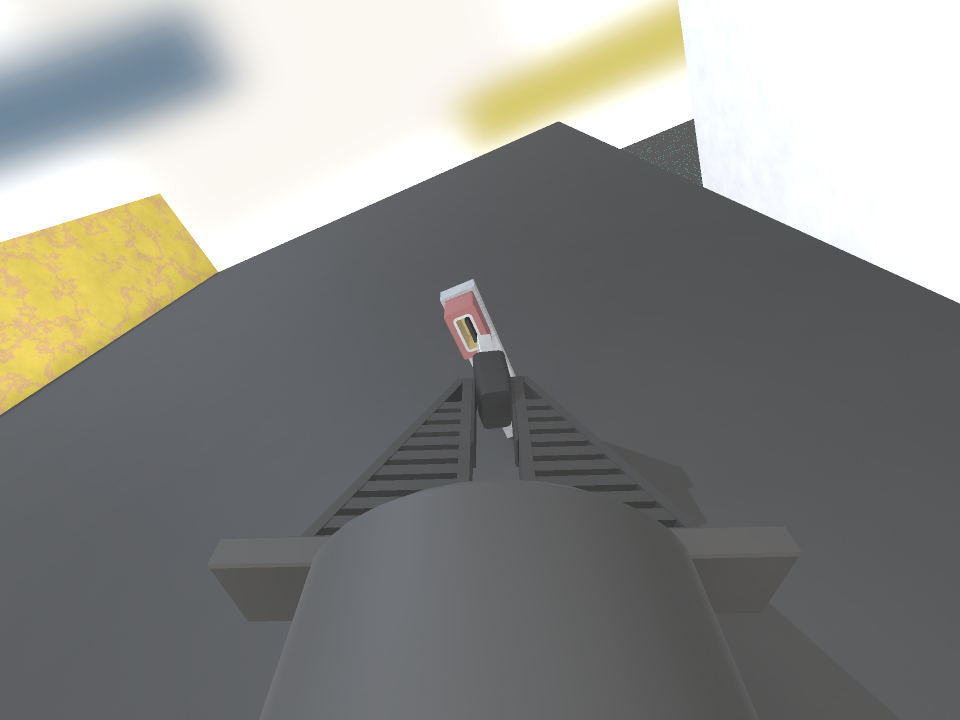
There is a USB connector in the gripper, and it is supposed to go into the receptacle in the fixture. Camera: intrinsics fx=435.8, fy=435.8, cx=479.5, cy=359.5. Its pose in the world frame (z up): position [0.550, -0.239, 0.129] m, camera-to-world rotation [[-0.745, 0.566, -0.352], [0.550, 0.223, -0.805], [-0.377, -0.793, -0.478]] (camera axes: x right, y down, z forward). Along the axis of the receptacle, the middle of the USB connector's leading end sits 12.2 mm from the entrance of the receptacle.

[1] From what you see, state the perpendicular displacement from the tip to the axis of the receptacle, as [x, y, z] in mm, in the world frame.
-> [3.7, -2.4, 1.6]
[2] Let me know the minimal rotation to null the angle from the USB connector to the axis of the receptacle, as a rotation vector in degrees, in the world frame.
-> [8, -5, 0]
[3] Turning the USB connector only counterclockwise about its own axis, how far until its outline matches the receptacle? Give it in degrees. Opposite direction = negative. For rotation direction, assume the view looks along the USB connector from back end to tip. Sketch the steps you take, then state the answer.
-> Across its tip, its midline runs from (477, 349) to (490, 347)
Matched to the receptacle, that would run from (477, 351) to (490, 346)
So it's rolled about 19° clockwise
Answer: 19
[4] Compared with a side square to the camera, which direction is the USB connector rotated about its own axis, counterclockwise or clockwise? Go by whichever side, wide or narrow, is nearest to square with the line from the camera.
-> clockwise
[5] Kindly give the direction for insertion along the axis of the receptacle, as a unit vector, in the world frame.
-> [-0.55, -0.84, 0.00]
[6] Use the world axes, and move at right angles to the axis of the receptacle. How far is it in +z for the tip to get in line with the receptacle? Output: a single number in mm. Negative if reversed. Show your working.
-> Move right ≈ -4.7 mm, along [-0.80, 0.52, -0.30]
Move away from the camera ≈ -0.2 mm, along [0.25, -0.17, -0.95]
z: -4.7 × -0.3 + -0.2 × -0.95 = 1.6 mm
Answer: 1.6
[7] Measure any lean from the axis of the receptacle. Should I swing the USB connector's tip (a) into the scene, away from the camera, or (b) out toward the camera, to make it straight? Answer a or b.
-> a
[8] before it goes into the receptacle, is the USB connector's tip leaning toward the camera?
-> yes
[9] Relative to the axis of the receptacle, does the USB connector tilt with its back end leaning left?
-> no
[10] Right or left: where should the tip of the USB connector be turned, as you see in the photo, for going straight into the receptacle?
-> right
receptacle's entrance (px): (469, 333)
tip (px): (484, 348)
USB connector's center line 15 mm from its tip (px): (490, 377)
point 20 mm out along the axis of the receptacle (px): (471, 361)
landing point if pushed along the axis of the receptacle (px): (482, 332)
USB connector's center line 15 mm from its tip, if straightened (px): (487, 371)
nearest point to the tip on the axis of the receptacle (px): (470, 349)
